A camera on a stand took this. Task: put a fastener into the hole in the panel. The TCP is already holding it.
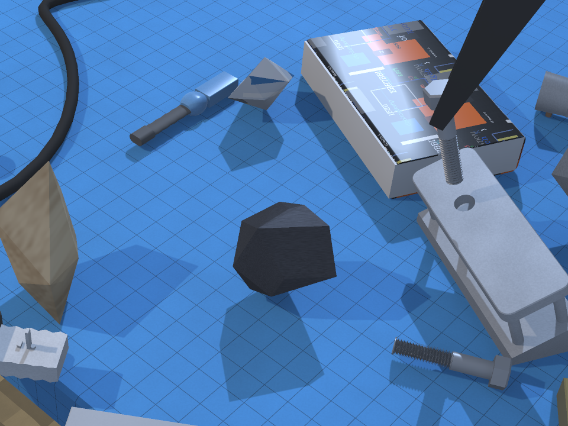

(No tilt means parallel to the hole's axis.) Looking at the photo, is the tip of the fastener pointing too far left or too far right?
It's pointing too far left.
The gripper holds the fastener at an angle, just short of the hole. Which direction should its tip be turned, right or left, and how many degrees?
Right, 4 degrees
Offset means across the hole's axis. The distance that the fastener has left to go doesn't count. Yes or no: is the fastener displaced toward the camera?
No
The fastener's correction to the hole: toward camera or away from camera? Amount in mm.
Toward camera, 3.9 mm.
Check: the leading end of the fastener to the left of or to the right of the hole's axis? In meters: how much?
0.0016 m left
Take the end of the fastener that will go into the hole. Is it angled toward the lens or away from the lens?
Toward the lens
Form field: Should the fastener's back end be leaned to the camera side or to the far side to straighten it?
The back end should be leaned 11° to the camera side.
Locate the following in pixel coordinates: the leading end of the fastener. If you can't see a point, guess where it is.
x=454, y=179
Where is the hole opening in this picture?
x=464, y=203
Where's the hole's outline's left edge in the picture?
x=454, y=205
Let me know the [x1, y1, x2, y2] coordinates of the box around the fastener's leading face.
[445, 174, 463, 185]
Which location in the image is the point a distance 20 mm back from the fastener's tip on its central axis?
x=448, y=143
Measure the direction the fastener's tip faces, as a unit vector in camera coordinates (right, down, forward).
[0.22, 0.75, 0.62]
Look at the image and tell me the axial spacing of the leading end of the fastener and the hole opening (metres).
0.0124
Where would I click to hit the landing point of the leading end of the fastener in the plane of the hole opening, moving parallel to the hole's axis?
x=459, y=197
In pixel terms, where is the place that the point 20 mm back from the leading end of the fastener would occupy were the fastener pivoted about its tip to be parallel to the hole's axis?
x=446, y=149
